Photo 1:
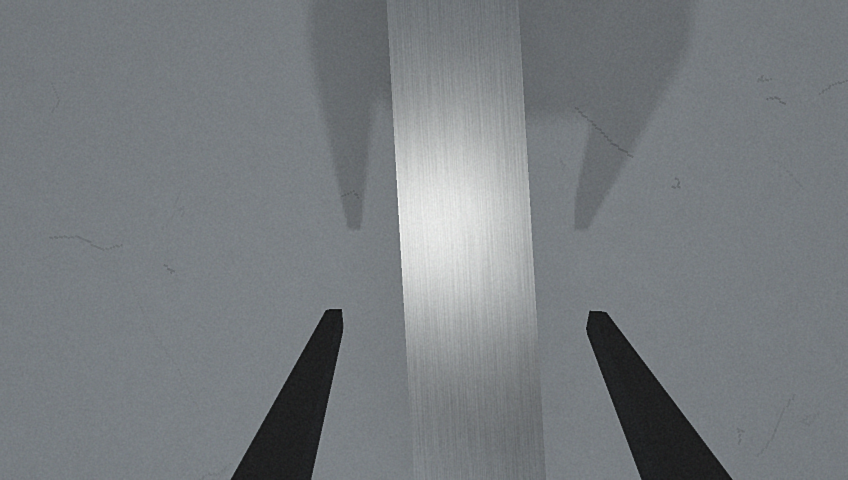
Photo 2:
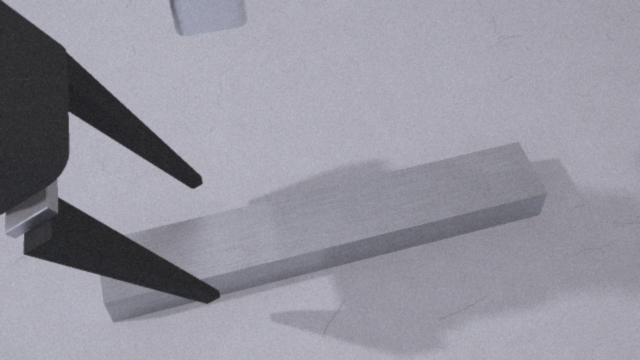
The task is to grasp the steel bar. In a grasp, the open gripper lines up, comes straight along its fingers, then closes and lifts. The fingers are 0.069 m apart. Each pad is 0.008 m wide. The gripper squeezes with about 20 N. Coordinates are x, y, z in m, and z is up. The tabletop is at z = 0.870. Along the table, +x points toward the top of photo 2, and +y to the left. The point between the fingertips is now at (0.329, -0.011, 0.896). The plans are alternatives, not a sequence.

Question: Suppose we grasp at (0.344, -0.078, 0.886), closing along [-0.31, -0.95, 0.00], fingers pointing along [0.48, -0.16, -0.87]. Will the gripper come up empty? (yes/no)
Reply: yes

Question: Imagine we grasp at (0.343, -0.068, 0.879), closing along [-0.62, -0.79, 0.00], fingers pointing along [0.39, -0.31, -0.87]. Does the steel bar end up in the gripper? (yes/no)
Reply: no

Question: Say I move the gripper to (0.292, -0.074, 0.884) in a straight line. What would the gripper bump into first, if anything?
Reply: The steel bar
